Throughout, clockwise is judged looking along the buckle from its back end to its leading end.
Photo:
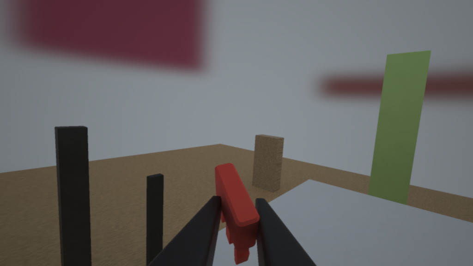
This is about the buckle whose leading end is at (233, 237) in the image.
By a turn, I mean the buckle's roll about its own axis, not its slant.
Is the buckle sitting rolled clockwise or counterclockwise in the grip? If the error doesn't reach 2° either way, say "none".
counterclockwise
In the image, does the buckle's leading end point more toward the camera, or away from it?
away
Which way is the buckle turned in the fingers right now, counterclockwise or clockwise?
counterclockwise
